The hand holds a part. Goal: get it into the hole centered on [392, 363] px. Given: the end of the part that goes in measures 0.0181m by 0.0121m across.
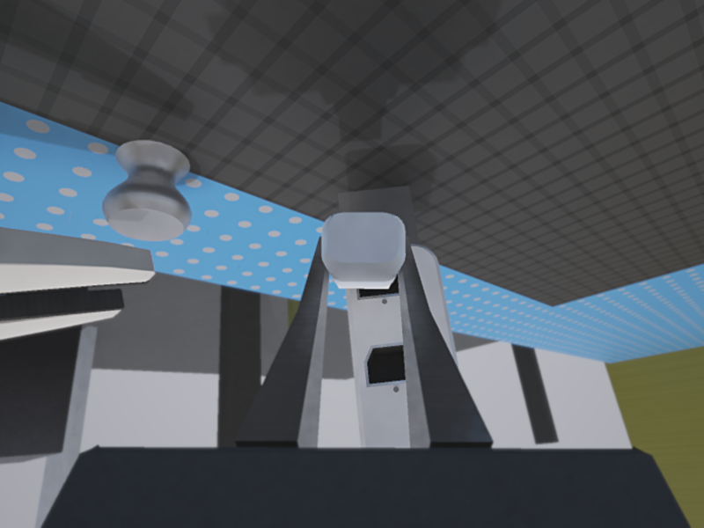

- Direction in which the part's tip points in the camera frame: [0.01, 0.16, 0.99]
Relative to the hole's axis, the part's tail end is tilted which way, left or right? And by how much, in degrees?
Right, 2 degrees
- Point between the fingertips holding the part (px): [363, 244]
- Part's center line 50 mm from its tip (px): [363, 244]
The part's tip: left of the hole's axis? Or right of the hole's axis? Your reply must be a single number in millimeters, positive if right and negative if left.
-11
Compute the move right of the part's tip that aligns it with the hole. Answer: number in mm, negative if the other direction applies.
11
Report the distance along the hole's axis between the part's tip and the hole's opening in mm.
Unclear from nearly end-on: about 6 to 23 mm. A look from the side would settle it.
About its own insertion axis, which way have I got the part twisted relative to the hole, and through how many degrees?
Clockwise, through 7 degrees.
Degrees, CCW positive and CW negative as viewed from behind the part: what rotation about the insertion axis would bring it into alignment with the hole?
7°
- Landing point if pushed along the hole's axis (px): [364, 281]
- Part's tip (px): [363, 272]
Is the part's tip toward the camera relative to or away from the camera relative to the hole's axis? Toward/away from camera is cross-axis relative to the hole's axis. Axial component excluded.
Away
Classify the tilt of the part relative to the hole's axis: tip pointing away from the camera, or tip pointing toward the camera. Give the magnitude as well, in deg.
Away, 14 degrees
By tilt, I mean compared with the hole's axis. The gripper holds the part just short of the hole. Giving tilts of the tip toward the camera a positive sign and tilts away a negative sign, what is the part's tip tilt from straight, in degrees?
-14°
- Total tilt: 14 degrees
